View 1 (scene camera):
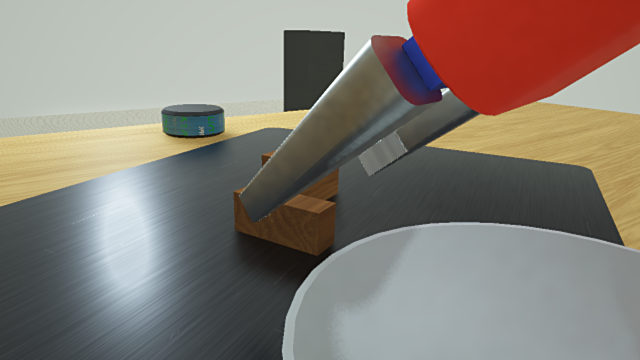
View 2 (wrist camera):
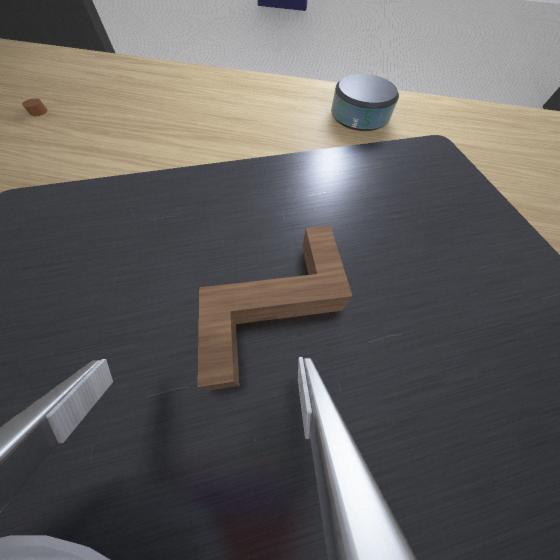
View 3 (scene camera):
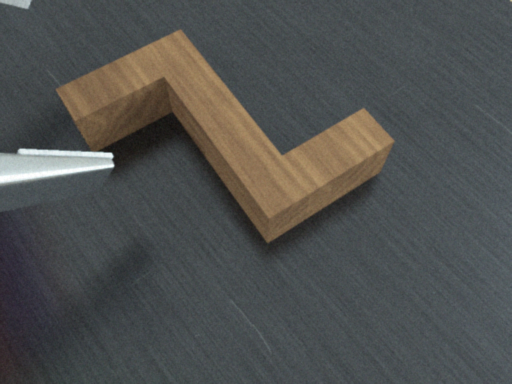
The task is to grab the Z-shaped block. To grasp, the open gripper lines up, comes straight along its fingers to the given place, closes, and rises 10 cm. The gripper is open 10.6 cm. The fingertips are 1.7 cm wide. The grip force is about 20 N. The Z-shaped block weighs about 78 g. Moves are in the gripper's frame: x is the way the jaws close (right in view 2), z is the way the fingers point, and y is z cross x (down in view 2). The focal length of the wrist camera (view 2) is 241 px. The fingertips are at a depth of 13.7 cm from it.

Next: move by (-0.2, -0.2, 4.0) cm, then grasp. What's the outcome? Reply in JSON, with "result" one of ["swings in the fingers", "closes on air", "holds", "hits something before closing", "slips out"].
{"result": "holds"}
